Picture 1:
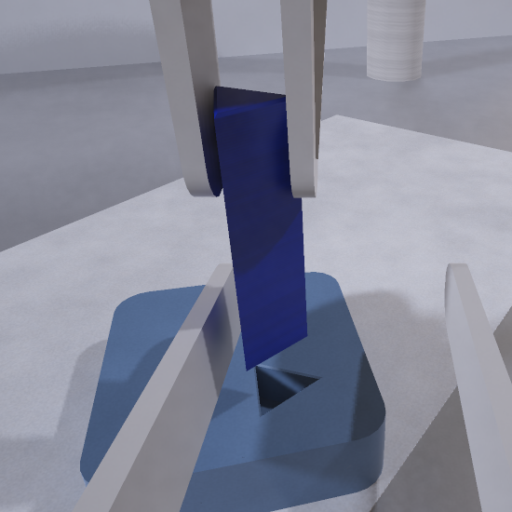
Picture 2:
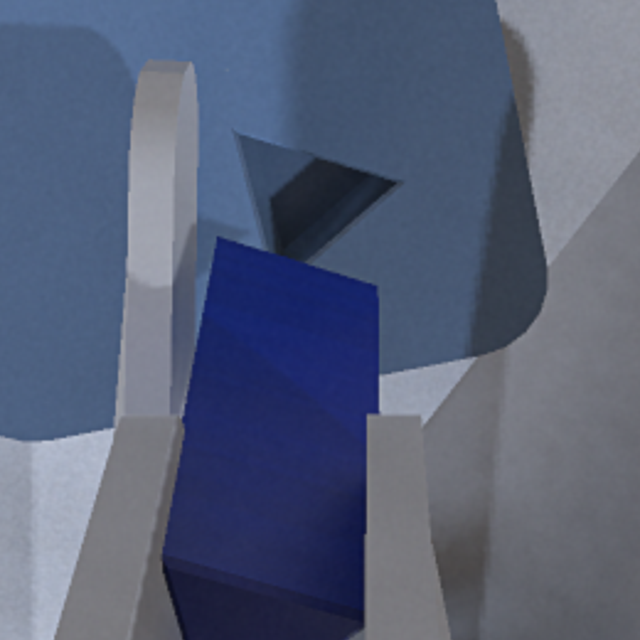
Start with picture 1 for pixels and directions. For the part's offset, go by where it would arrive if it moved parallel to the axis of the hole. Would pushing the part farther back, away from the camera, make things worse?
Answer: No
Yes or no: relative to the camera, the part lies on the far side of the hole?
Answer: No
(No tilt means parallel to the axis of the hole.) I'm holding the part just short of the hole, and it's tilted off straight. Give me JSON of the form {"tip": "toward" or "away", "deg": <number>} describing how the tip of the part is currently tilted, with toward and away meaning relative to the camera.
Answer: {"tip": "away", "deg": 3.2}
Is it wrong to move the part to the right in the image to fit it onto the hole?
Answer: No
